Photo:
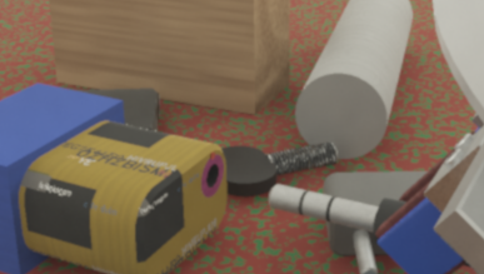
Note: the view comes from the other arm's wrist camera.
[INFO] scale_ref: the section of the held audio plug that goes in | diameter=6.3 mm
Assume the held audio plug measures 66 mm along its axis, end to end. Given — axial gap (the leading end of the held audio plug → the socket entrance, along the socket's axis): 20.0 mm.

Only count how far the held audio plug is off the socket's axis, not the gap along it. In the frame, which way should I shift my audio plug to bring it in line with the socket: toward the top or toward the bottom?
top
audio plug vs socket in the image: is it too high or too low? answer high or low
low
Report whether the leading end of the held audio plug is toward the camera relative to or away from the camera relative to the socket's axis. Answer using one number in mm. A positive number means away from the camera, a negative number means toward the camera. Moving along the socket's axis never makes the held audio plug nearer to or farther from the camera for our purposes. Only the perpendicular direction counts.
-3
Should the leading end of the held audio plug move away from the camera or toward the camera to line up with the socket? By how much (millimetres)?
away, 3 mm
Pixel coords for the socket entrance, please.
(212, 175)
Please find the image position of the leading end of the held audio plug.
(272, 195)
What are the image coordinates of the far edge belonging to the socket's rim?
(218, 177)
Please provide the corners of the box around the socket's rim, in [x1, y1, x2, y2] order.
[206, 163, 218, 187]
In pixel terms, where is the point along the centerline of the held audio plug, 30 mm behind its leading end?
(381, 220)
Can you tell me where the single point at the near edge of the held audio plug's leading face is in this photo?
(268, 194)
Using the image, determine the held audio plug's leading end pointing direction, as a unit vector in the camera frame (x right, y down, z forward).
[-0.91, -0.15, 0.39]
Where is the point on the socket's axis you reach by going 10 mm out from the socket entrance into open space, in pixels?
(244, 183)
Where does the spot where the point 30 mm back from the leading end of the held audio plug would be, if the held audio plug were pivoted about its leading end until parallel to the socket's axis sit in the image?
(381, 221)
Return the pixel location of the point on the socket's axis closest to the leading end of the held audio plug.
(278, 191)
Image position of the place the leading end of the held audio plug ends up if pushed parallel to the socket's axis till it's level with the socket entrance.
(205, 179)
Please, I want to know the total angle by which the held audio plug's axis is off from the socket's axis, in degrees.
0 deg
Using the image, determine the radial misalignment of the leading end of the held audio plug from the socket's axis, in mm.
4 mm
